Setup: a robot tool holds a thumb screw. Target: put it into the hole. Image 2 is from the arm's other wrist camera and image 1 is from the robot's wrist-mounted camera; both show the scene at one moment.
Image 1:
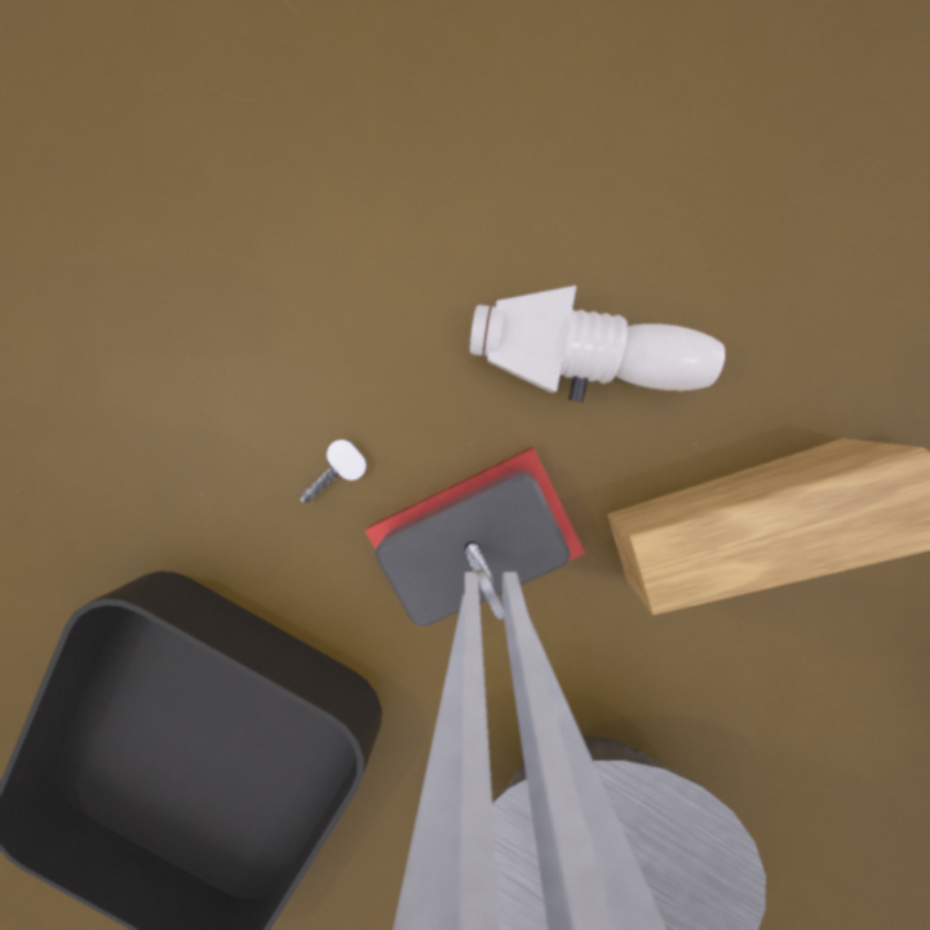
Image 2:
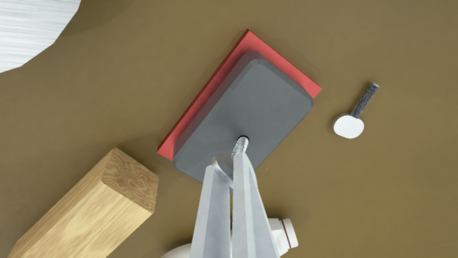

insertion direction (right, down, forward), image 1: [0.08, -0.16, 0.98]
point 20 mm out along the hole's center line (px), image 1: (468, 571)
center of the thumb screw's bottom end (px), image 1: (471, 550)
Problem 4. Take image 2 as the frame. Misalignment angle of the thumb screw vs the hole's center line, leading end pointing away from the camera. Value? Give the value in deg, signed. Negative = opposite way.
8.0
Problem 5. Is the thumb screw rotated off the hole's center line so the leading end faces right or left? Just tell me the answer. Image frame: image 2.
right
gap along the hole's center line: 1 mm
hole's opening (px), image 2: (243, 140)
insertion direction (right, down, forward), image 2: [-0.10, -0.48, 0.87]
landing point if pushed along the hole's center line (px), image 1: (472, 549)
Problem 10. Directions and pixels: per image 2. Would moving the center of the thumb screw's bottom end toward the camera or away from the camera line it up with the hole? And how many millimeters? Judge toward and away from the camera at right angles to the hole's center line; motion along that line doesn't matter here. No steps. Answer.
0 mm
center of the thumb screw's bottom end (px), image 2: (243, 141)
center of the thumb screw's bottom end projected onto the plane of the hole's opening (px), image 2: (243, 140)
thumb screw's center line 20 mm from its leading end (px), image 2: (233, 164)
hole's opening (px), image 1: (472, 549)
